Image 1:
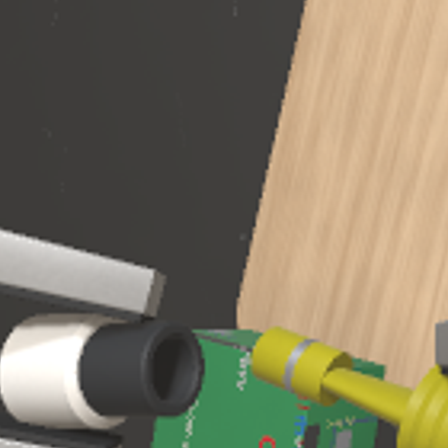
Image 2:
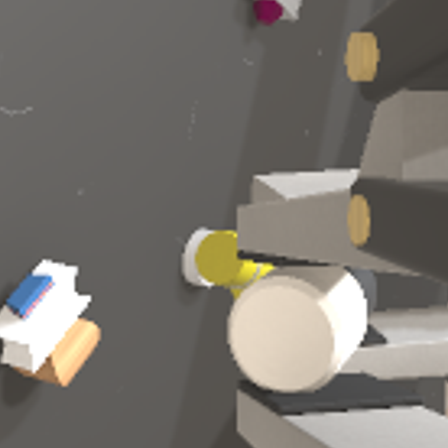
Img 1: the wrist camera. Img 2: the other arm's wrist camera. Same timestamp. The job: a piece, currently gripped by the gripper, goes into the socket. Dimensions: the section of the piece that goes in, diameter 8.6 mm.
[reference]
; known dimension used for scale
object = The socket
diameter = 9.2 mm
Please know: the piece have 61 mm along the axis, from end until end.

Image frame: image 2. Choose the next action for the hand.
Swing the piece's tail end 20° toward the top of the picture, pivoting on its tip. Move the piece 19.3 mm right and 3.2 mm toward the bottom of the picture. Then guide it straight in.
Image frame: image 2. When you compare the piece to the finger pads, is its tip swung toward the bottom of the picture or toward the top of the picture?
Up
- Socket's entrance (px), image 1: x=176, y=369
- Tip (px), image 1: x=267, y=352
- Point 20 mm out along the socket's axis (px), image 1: x=302, y=367
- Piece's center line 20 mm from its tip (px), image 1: x=377, y=396
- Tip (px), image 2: x=220, y=257
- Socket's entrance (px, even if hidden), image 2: x=335, y=288
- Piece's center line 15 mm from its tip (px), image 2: x=250, y=265
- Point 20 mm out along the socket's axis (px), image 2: x=369, y=256
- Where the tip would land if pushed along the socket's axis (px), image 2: x=216, y=259
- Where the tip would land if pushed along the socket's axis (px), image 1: x=259, y=352
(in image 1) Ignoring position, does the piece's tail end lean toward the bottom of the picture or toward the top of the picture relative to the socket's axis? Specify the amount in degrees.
20° down
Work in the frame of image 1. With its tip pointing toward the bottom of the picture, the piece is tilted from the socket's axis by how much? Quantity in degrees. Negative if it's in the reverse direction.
-20
